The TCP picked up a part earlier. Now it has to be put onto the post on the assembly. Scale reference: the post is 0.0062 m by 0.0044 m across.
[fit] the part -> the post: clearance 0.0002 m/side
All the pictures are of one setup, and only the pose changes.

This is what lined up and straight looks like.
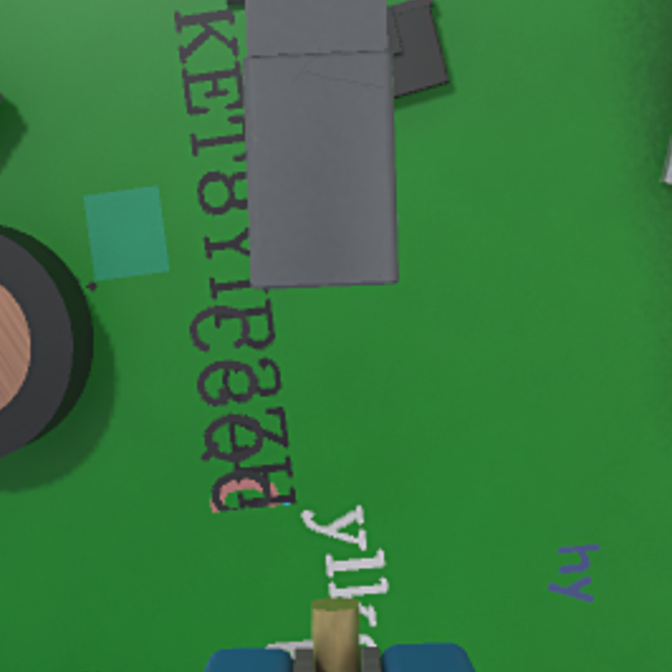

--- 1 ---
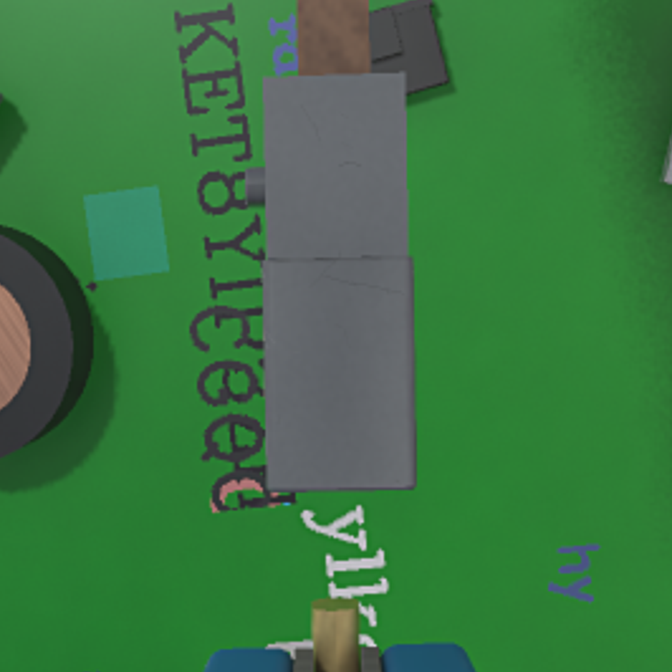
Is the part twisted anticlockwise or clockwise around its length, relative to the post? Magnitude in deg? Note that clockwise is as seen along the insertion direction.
0°
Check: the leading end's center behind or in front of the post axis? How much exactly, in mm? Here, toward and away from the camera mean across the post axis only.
4.4 mm in front
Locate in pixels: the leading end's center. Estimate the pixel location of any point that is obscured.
(341, 485)

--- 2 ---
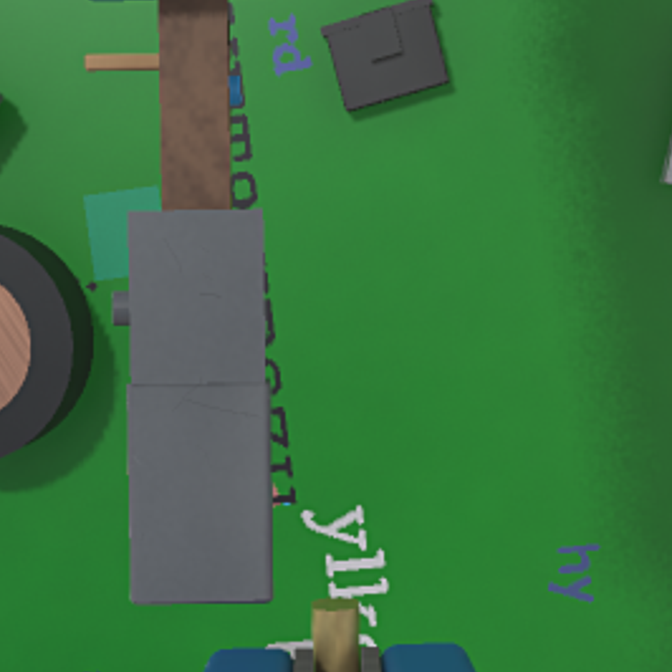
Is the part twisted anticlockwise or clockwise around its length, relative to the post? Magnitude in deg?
2° anticlockwise
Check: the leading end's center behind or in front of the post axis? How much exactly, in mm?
1.5 mm behind
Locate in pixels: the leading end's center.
(204, 592)

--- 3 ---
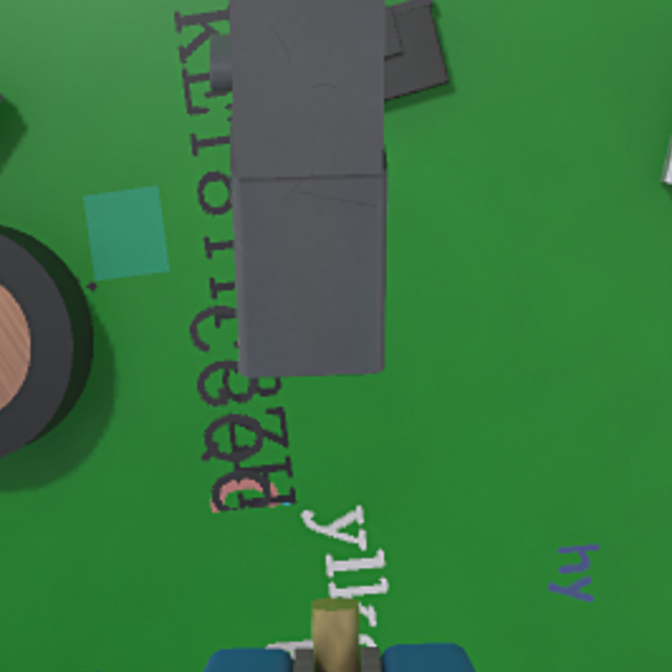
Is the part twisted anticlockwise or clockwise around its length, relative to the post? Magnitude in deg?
2° anticlockwise
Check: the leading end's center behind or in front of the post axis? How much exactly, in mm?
0.9 mm behind
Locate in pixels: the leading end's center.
(309, 334)

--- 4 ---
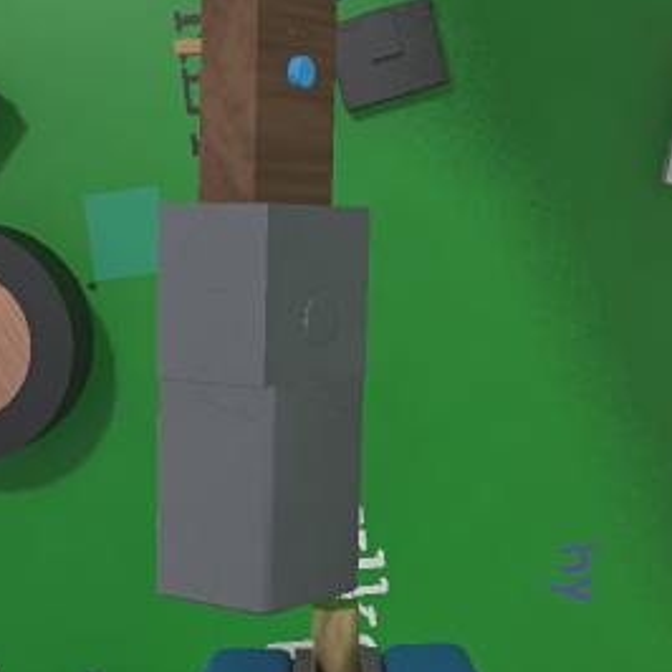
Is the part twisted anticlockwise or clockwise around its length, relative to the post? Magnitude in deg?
35° clockwise
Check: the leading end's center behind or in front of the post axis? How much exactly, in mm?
2.9 mm in front
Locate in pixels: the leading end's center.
(257, 593)

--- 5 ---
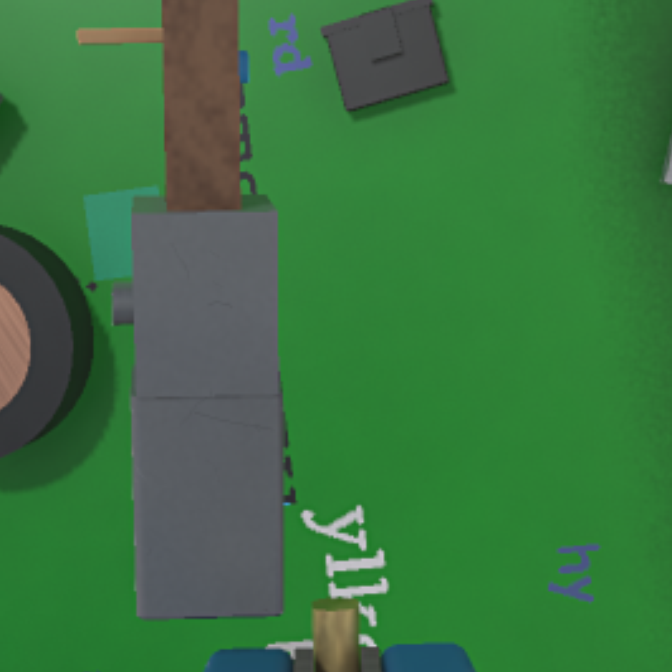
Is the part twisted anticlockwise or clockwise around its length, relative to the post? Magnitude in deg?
5° anticlockwise
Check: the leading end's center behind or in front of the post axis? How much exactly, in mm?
4.0 mm in front
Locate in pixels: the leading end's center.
(208, 592)

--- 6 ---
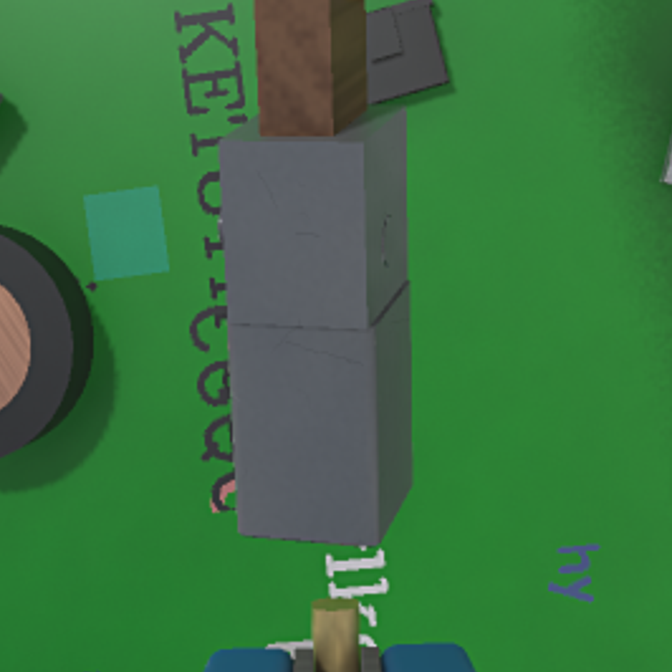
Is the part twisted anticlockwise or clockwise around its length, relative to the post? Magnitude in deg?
15° clockwise
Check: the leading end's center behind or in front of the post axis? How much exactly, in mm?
3.3 mm in front
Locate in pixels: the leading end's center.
(327, 510)

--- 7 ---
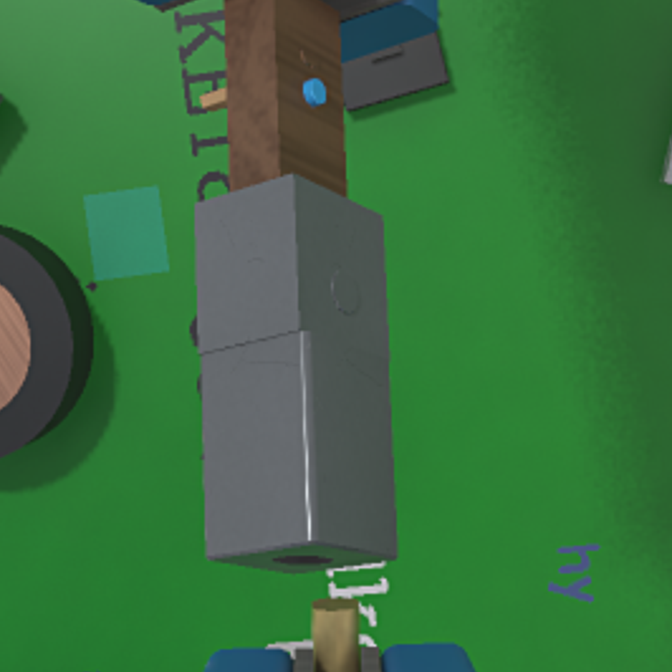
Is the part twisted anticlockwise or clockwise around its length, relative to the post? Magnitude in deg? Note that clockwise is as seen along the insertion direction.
34° clockwise
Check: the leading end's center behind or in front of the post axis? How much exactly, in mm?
3.3 mm behind
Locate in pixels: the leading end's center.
(303, 560)
